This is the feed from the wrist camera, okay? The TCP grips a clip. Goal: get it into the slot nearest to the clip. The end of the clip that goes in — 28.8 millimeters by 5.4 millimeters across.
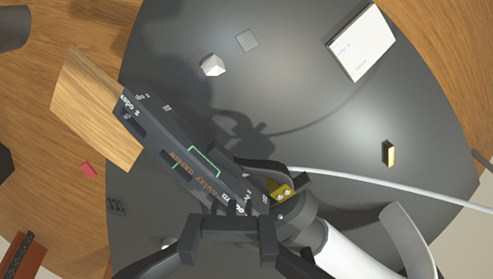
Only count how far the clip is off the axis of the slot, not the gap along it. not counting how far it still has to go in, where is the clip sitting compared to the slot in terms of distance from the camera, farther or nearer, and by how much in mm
nearer, 10 mm
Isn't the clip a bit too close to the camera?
Yes
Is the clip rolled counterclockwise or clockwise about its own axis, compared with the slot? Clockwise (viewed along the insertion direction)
counterclockwise
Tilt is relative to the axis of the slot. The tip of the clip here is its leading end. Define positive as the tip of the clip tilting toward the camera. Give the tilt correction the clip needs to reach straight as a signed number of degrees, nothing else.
6
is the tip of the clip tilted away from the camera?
yes
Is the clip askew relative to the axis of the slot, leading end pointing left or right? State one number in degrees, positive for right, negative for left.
-7
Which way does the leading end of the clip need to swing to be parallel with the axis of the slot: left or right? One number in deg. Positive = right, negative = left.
7
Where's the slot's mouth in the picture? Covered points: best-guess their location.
(222, 207)
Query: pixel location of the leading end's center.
(232, 202)
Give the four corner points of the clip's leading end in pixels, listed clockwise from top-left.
(214, 198), (251, 199), (250, 205), (214, 204)
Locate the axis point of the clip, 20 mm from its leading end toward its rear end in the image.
(231, 219)
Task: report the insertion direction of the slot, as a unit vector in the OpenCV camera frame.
[0.14, -0.31, 0.94]
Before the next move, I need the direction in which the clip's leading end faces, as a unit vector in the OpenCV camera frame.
[-0.01, -0.26, 0.96]
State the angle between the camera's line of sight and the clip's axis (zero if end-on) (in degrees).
33°
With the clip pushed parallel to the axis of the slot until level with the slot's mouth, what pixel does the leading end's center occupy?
(233, 200)
